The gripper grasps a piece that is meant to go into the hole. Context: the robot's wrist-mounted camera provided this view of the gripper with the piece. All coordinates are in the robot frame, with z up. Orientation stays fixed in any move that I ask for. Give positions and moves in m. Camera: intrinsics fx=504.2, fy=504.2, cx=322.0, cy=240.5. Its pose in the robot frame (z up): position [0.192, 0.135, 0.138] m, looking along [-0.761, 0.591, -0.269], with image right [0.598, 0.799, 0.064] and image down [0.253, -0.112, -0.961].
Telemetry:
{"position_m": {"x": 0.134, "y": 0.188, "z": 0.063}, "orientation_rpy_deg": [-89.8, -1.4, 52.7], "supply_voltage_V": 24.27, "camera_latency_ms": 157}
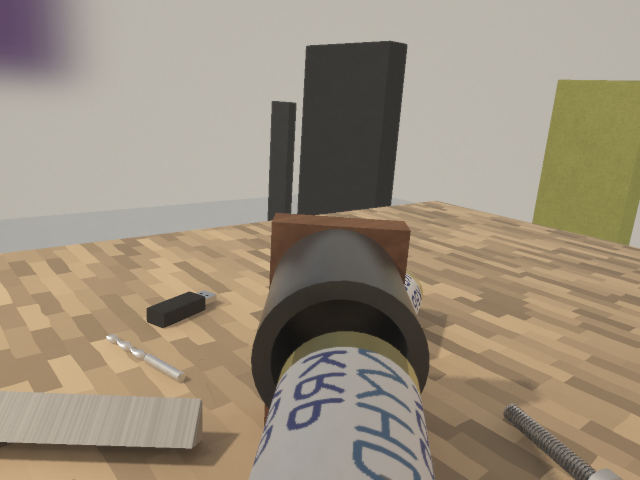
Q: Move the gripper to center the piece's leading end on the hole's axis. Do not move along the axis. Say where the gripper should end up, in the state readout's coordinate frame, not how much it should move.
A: {"x": 0.133, "y": 0.187, "z": 0.062}
